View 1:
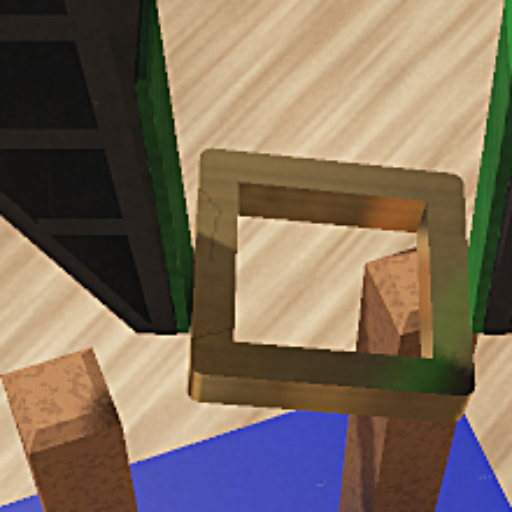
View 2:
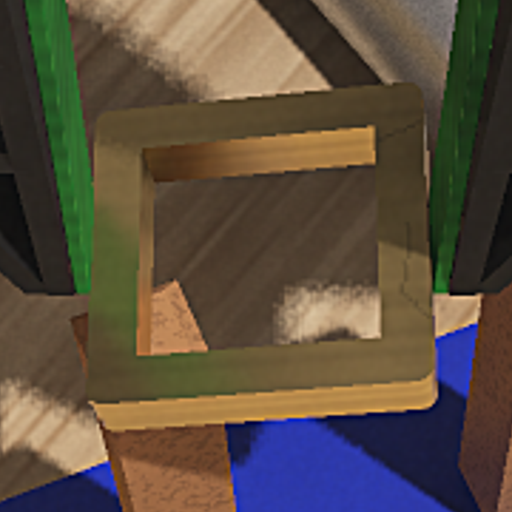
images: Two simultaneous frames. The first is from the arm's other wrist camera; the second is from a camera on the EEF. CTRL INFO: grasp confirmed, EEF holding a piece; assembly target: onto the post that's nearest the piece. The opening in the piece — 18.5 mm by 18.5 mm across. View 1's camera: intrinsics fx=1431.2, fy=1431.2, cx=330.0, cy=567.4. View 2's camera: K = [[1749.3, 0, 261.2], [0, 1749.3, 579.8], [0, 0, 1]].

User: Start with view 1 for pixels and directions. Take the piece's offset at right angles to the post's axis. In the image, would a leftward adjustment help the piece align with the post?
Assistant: No
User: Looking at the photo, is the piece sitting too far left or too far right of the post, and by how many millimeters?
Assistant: Too far left, 9.5 mm
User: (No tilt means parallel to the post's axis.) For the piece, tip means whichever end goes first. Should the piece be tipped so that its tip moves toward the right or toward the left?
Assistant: Its tip should move toward the right.
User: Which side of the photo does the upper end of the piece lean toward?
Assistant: The right.
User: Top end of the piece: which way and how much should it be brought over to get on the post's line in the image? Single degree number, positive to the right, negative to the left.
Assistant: -6.1°
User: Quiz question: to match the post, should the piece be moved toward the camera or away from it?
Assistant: Away from it
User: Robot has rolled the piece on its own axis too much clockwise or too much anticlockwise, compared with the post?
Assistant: clockwise
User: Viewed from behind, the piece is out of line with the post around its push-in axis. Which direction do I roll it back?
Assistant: Counterclockwise
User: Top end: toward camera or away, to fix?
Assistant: toward
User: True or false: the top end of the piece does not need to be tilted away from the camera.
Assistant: True
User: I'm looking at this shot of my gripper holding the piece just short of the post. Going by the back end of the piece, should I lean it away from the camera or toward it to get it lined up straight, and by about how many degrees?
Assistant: Toward the camera, 2.6°
